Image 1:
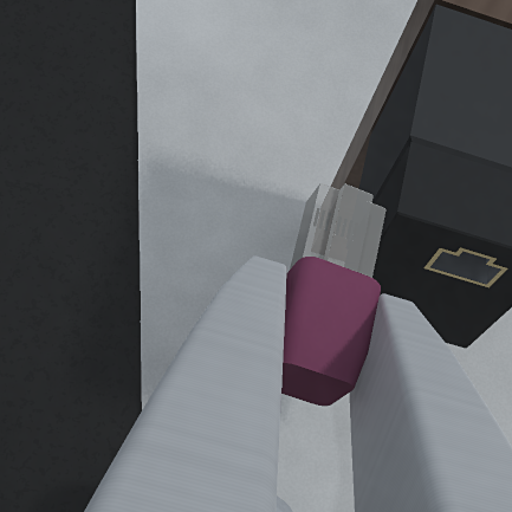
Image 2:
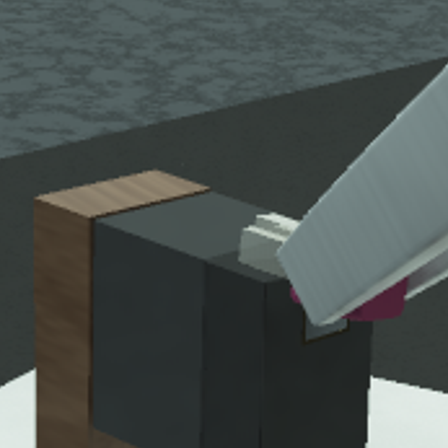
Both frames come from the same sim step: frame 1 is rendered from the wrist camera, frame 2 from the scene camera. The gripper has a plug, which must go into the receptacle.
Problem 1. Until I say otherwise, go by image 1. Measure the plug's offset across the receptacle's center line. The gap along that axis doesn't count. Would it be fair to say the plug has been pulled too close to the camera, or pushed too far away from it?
pulled

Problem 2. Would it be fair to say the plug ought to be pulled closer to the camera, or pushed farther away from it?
pushed

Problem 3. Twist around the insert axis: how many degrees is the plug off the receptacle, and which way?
8°, clockwise

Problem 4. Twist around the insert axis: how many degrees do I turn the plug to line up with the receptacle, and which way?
8°, counterclockwise

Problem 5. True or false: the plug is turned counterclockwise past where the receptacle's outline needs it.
False

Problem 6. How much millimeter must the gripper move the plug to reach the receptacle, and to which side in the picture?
23 mm to the right
